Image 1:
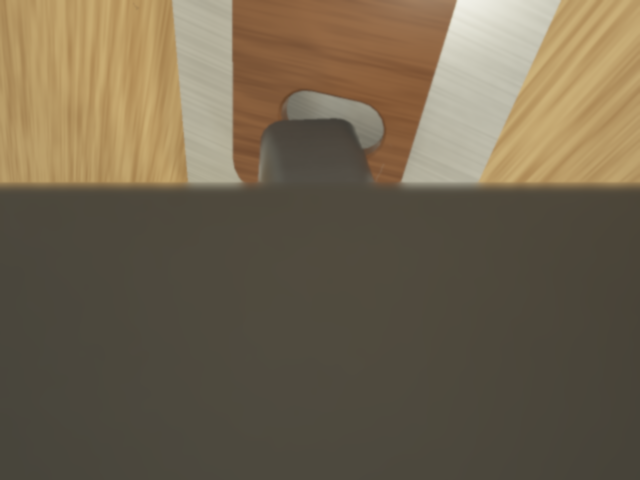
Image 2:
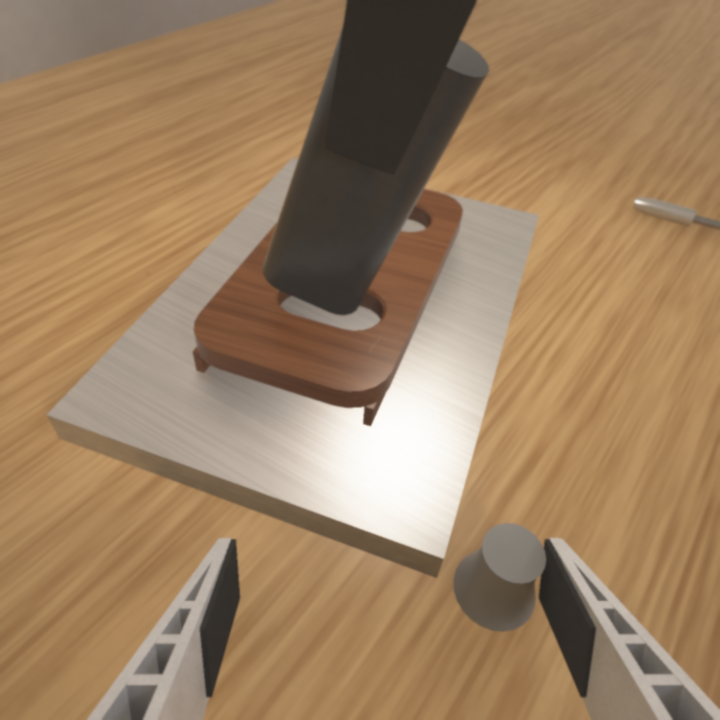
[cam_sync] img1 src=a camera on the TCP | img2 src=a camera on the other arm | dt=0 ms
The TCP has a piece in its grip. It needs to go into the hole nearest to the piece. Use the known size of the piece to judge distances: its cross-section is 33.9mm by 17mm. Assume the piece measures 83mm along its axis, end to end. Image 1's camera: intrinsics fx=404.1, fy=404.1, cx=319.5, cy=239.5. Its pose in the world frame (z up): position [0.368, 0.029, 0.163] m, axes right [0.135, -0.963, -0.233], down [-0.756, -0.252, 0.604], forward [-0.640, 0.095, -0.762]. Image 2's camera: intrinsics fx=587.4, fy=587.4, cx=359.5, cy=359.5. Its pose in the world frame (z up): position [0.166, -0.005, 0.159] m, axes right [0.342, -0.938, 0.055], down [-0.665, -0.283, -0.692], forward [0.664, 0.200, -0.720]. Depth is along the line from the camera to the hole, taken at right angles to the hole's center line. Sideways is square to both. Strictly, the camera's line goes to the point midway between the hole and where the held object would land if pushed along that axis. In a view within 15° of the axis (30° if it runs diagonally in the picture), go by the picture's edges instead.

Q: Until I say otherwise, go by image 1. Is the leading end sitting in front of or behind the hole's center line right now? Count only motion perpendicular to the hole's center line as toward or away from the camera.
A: Behind
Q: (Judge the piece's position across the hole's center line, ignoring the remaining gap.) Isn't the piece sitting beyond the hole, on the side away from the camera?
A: Yes
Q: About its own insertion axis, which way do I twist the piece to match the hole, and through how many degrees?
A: Clockwise, through 8 degrees.
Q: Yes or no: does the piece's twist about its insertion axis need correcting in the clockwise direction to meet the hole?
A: Yes
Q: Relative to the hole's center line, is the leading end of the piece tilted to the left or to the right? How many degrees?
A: Left, 17 degrees
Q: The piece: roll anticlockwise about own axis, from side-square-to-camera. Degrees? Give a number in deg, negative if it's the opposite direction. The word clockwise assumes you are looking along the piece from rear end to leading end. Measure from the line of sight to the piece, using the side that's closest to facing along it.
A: -6
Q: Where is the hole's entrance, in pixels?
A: (330, 126)
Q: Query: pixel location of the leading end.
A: (309, 142)
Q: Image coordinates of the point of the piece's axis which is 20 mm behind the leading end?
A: (314, 173)
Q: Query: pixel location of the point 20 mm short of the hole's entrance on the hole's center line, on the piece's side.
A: (317, 151)
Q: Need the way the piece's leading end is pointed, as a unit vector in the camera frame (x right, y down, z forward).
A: [-0.09, -0.65, 0.75]
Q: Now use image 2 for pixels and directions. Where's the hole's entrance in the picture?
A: (330, 300)
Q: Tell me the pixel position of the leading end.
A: (312, 284)
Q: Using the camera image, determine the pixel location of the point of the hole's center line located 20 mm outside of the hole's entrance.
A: (331, 252)
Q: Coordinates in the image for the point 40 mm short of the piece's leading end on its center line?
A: (354, 188)
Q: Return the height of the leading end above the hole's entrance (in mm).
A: 8.2 mm
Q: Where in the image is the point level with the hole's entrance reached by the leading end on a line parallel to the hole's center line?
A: (312, 303)
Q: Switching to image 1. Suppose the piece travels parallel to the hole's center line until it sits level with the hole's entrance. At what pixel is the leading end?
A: (315, 133)
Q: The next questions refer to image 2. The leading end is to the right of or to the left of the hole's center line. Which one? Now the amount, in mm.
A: Left, 6.1 mm
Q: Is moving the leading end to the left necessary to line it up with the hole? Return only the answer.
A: No
